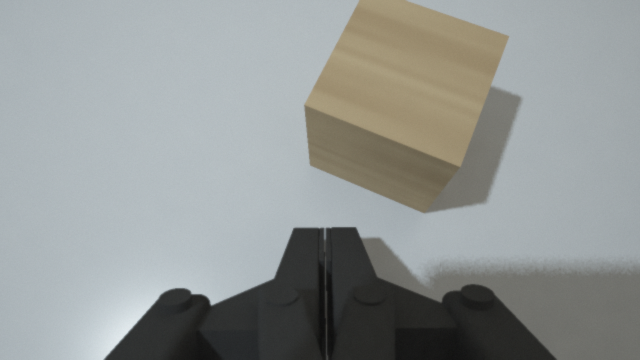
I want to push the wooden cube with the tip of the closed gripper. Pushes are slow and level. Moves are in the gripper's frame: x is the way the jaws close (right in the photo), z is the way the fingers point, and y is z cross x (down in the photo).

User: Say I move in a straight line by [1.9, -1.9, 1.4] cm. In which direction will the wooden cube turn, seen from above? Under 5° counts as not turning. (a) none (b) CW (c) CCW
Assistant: c
